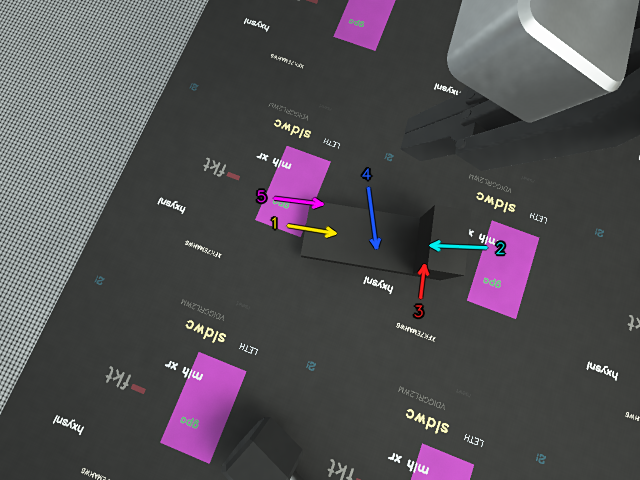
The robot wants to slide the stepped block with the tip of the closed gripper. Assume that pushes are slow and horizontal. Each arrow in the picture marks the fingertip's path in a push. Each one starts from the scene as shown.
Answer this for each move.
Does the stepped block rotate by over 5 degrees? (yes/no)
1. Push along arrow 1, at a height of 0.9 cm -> no
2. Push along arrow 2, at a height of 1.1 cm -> no
